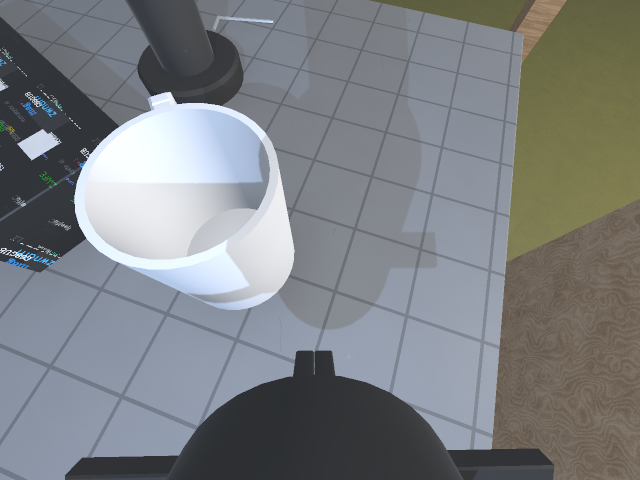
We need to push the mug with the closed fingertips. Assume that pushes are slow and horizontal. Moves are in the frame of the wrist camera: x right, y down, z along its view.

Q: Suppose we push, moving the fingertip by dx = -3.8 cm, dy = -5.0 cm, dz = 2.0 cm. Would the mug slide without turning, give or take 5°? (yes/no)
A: yes
